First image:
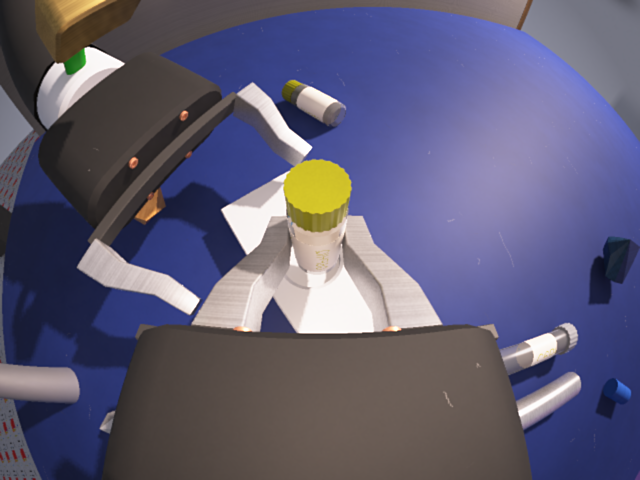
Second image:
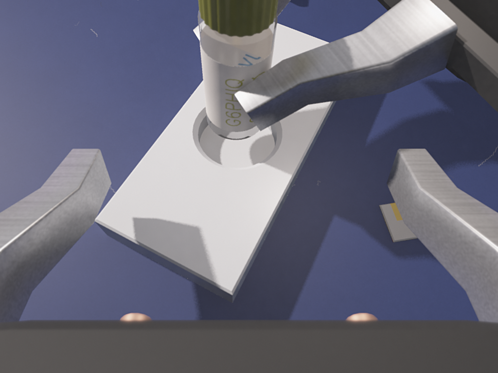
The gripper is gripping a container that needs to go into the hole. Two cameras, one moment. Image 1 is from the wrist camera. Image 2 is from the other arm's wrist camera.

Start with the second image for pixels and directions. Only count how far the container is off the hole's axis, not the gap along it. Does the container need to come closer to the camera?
Yes.
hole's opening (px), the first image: (310, 256)
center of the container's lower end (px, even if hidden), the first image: (316, 255)
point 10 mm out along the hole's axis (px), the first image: (310, 249)
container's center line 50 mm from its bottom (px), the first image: (317, 201)
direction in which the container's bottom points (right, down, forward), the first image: [0.00, 0.41, 0.91]
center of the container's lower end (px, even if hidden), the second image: (235, 119)
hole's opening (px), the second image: (237, 130)
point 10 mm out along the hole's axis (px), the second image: (238, 114)
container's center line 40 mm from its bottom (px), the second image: (237, 34)
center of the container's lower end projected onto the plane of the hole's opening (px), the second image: (235, 124)
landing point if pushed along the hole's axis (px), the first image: (316, 257)

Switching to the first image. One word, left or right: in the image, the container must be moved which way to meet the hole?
left

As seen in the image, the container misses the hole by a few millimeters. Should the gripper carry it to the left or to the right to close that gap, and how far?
To the left, 3.1 mm
